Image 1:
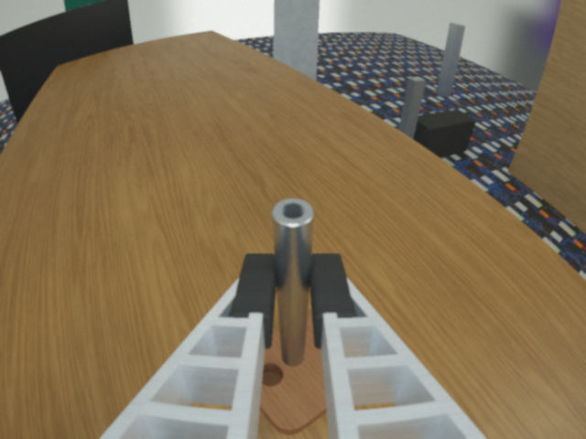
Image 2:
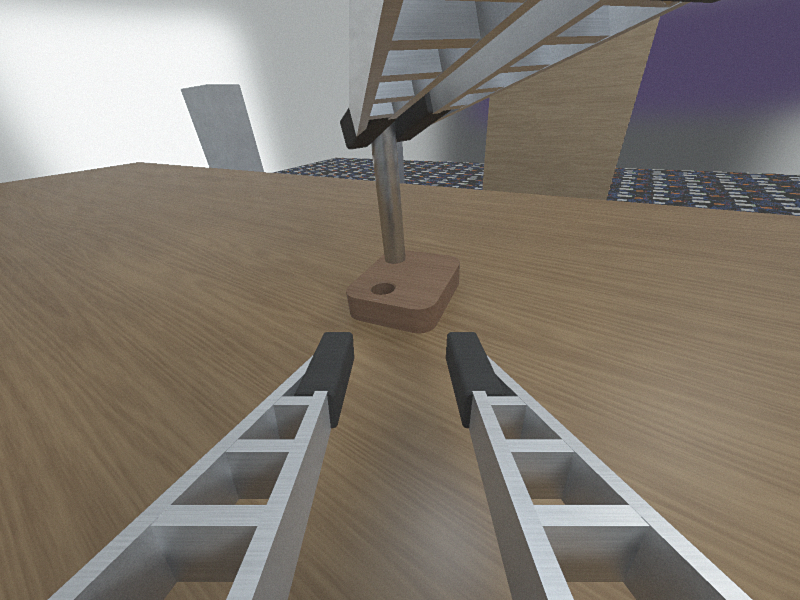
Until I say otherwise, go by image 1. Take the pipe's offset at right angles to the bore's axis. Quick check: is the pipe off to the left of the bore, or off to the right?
It's off to the right.
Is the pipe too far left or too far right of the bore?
right
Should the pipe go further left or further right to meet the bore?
left
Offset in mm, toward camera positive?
-5 mm
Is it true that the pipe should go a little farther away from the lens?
No
